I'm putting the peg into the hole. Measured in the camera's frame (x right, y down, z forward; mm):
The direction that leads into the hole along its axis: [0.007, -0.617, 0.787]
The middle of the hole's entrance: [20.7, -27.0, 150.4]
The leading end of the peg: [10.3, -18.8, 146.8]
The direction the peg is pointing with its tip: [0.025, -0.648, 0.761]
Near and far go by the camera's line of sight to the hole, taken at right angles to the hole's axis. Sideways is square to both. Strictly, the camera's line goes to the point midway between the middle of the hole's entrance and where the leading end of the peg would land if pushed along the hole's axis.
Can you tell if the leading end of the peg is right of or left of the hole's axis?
left
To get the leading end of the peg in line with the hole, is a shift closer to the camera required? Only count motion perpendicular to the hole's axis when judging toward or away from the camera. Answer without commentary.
yes
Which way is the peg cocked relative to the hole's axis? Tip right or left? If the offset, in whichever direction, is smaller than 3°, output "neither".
neither
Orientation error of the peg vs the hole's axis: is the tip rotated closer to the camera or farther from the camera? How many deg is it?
2.1° closer
